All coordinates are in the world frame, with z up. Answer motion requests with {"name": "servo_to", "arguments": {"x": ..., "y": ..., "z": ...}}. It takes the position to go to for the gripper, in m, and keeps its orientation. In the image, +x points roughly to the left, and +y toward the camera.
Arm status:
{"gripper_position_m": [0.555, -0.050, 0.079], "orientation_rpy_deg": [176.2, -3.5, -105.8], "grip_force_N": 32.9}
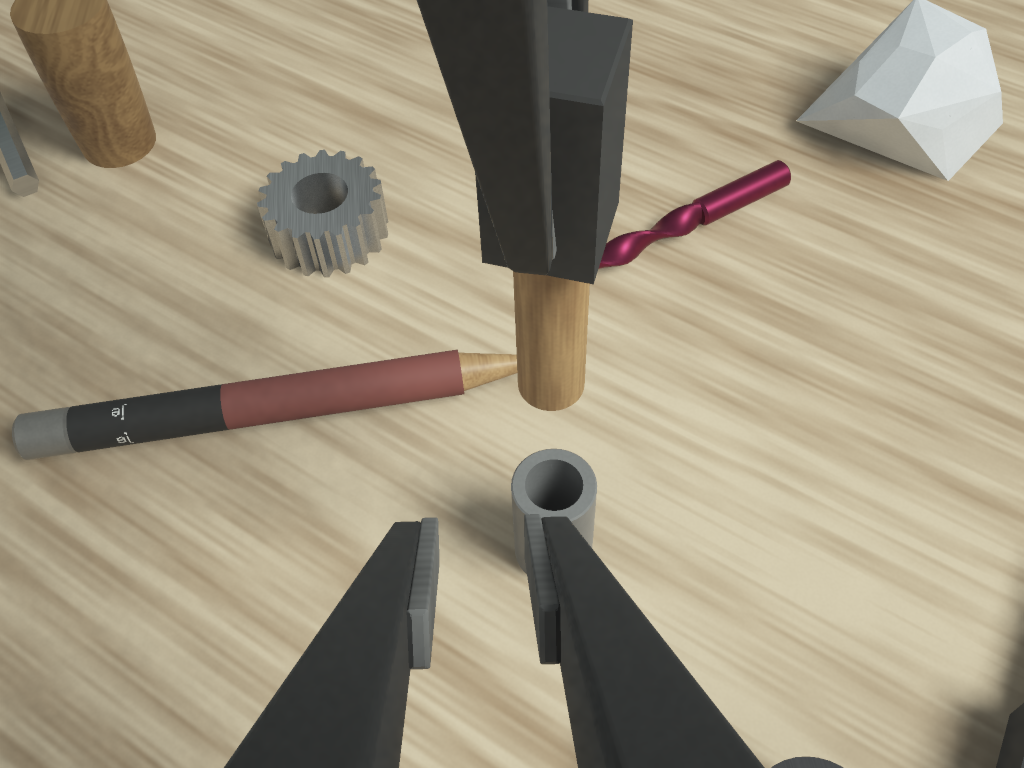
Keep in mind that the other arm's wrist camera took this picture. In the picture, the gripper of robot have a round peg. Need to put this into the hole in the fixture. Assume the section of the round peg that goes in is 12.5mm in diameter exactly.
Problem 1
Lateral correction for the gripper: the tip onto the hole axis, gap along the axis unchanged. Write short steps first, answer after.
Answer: Now at [0.555, -0.050, 0.079]
Move by [-0.001, 0.000, 0.000]
x: 0.555 - 0.001 = 0.554
y: -0.050 + 0.000 = -0.050
z: 0.079 + 0.000 = 0.079
So: {"name": "servo_to", "arguments": {"x": 0.554, "y": -0.050, "z": 0.079}}
